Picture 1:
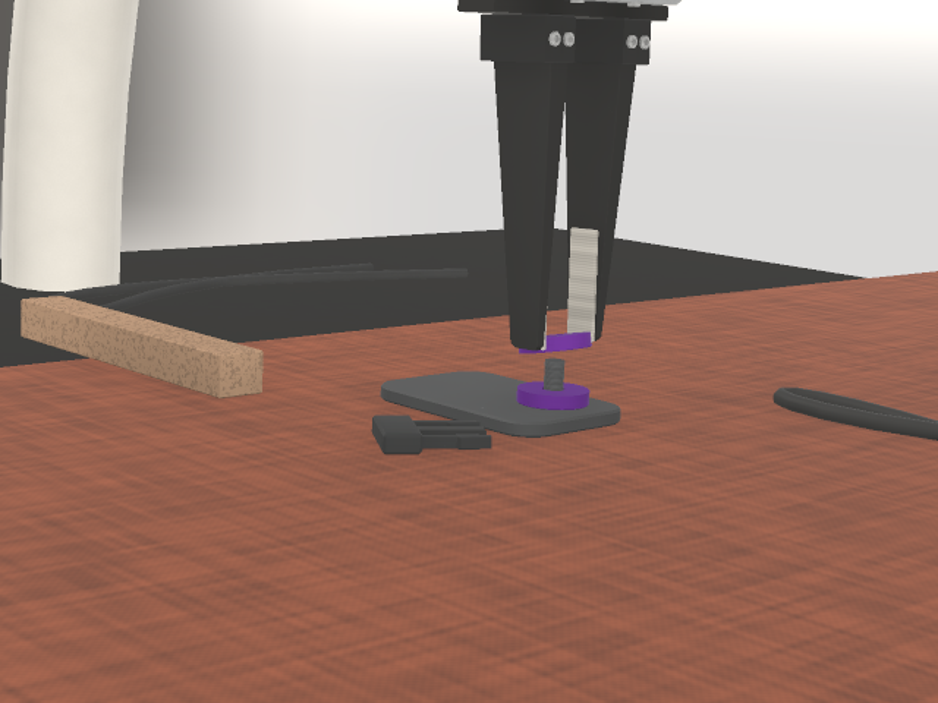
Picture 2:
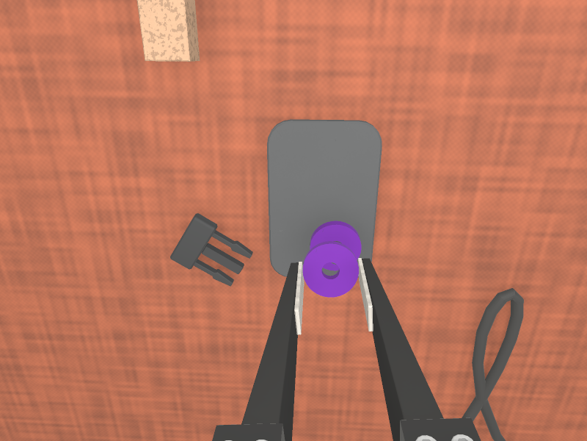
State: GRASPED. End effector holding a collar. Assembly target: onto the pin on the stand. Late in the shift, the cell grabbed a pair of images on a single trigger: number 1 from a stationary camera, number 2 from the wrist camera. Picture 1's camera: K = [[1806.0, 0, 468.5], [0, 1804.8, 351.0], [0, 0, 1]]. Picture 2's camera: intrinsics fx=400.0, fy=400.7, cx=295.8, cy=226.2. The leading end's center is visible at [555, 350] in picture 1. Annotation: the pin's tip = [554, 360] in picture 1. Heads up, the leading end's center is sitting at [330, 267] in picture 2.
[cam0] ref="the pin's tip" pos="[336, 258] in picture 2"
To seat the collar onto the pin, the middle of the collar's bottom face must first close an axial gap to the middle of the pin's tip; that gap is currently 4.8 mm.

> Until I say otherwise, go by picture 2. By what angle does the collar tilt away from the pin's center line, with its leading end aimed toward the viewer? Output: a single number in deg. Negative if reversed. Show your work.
If it were straight, the collar would be seen about 29° from end-on
It's seen about 18° from end-on
Its tail end leans 29 - 18 = 11° toward the viewer, so its leading end points away from the viewer
Answer: -11
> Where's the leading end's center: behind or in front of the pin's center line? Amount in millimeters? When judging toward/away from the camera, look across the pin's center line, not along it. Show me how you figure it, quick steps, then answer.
Picture 2: leading end at [330, 267], pin at [336, 258]
Picture 1: leading end at [555, 350], pin at [554, 360]
Let g be the gap along the axis, d the offset away from picture 2's camera, and s the offset to the right in picture 2
s ≈ -3.6 mm
In picture 2 it looks 4.6 mm out along the axis: 0.47 g + 0.88 d + 0.02 s = 4.6
In picture 1 it looks 3.9 mm out along the axis: 0.98 g - 0.11 d + 0.14 s = 3.9
Solving: g = 4.8 mm, d = 2.7 mm
Answer: behind, 2.7 mm
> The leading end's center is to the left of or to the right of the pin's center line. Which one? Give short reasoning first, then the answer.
Leading end at [330, 267], pin at [336, 258]
Gap along the axis ≈ 4.8 mm
Pushed straight on, it lands at [330, 263]
Its miss has a component of 6.9 px to the left
Scale that way ≈ 1.91 px/mm
Offset = 6.9 / 1.91 = 3.6 mm
Answer: left
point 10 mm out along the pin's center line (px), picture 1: [556, 334]
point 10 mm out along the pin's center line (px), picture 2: [337, 267]
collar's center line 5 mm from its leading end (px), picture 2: [330, 270]
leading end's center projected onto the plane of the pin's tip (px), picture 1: [554, 362]
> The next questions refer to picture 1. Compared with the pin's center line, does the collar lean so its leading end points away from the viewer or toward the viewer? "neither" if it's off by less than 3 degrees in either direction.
toward
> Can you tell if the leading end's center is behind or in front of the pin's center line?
in front
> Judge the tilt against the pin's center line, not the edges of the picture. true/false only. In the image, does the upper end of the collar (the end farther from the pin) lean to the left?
true
